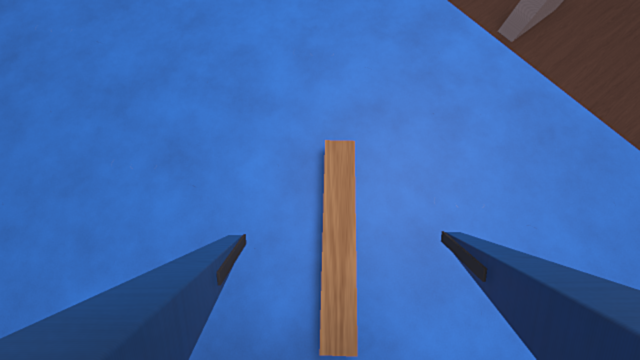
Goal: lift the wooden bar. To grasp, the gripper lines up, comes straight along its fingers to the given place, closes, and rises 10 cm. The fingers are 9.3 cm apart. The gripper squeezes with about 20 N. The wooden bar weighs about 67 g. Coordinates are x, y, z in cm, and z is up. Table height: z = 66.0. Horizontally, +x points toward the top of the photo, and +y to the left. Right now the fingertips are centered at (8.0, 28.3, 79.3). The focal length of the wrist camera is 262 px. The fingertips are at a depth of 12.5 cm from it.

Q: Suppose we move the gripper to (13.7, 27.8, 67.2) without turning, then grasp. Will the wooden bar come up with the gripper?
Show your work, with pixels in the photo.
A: Open fingertips: (290, 192) and (384, 191)
Their height above the table: 1.2 cm
Way in: clear.
The fingers overlap it by 1.0 cm from their tips.
Width at the pads: 3.0 cm
Once gripped, the pads press on it head-on.
Weight: about 67 g
Center of mass: (338, 235)
The pads can hold that.
Answer: Yes.
